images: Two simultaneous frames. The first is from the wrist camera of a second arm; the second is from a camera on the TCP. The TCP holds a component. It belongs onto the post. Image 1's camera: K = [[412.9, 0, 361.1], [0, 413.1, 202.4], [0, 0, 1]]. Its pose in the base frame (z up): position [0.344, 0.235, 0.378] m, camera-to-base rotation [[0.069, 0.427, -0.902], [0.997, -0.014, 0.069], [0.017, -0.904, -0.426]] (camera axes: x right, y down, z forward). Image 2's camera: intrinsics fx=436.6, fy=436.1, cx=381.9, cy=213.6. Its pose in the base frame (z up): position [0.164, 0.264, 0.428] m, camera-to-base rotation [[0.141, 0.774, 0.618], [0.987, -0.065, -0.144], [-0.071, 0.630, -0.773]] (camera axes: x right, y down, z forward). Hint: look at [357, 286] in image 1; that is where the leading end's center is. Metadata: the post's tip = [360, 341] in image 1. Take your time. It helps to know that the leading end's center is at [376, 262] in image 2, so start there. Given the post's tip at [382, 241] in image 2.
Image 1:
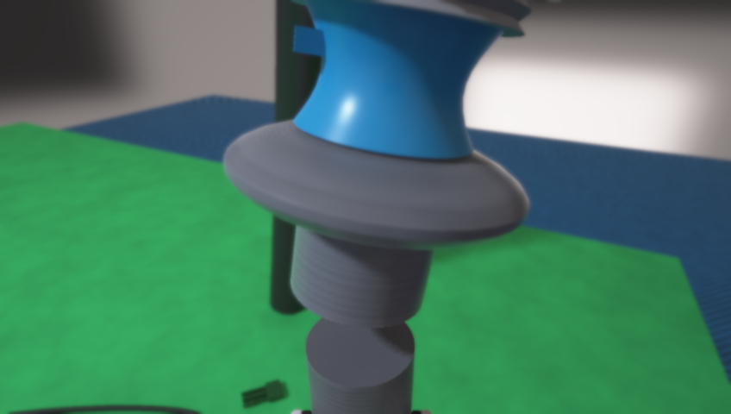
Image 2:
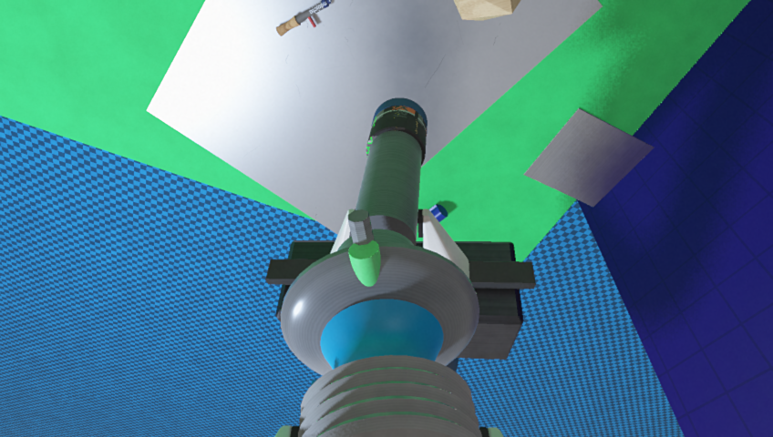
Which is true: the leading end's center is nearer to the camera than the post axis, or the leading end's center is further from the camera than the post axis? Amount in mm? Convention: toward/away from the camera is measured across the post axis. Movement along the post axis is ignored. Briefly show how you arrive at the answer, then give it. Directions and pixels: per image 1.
Image 1: leading end at [357, 286], post at [360, 341]
Image 2: leading end at [376, 262], post at [382, 241]
Let g be the gap along the axis, d the offset away from image 1's camera, and s the offset to the right in image 1
s ≈ -0.3 mm
In image 1 it looks 11.5 mm out along the axis: 0.71 g + 0.7 d = 11.5
In image 2 it looks 7.7 mm out along the axis: 0.69 g - 0.71 d - 0.15 s = 7.7
Solving: g = 13.7 mm, d = 2.5 mm
Answer: 2.5 mm further

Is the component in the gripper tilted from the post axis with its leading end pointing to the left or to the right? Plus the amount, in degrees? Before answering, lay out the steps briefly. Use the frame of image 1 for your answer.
Leading end at [357, 286]
50 mm back along its center line: [398, 45]
If it were straight, that would be at [350, 43]
The difference has a component of 48.9 px to the right
At about 5.8 px/mm, that's 48.9 / 5.8 = 8.4 mm
Its tail end leans asin(8.4 / 50) = 10° that way, so its leading end points to the left
Answer: 10 degrees left

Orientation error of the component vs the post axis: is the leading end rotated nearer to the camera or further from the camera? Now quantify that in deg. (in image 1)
5 degrees nearer

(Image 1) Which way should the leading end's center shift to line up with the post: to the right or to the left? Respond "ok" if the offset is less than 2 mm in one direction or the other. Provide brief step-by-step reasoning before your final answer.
Leading end at [357, 286], post at [360, 341]
Gap along the axis ≈ 13.6 mm
Pushed straight on, it lands at [358, 333]
Its miss has a component of 1.5 px to the left
Scale that way ≈ 4.32 px/mm
Offset = 1.5 / 4.32 = 0.3 mm
Answer: ok
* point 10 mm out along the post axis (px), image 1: [359, 307]
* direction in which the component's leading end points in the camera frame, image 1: [-0.15, 0.93, 0.35]
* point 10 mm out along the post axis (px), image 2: [379, 260]
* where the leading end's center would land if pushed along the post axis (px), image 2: [380, 235]

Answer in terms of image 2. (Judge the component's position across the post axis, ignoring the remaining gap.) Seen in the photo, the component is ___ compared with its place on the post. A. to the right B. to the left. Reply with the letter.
B

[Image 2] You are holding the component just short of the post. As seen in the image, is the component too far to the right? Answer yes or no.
No

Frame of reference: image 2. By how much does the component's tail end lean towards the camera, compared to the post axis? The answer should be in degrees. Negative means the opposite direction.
+7

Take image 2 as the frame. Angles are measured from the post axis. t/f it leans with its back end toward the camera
true
